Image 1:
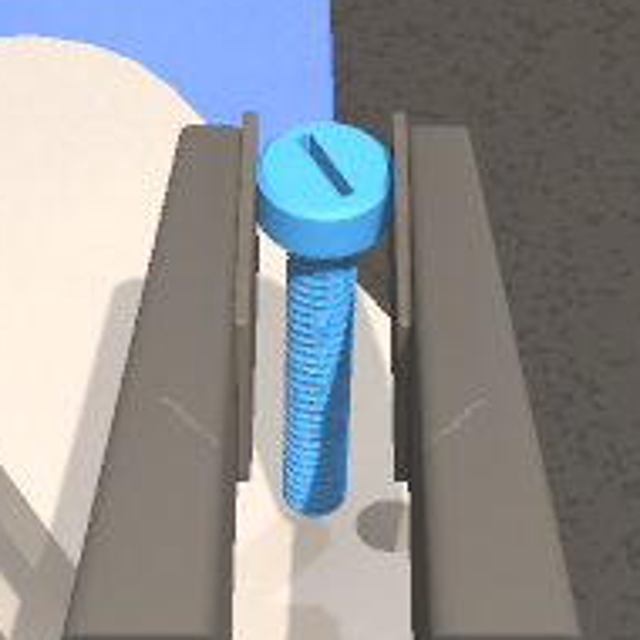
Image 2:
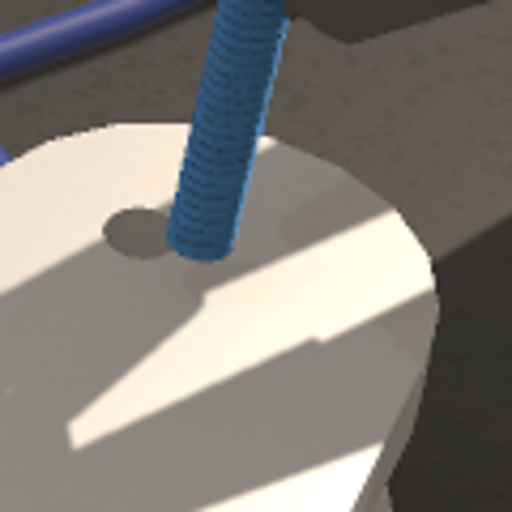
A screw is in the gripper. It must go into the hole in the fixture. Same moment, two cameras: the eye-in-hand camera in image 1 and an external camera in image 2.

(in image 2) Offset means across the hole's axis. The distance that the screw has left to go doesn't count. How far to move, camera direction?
3.4 mm away from the camera.
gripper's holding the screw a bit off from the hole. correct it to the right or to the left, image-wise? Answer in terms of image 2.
to the left
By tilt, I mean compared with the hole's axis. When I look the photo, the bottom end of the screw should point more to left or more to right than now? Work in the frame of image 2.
right
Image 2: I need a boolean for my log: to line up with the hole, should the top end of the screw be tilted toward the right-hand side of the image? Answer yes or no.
no
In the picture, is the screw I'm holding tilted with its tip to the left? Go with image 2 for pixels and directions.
Yes
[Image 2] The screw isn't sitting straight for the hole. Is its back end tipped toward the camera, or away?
Away
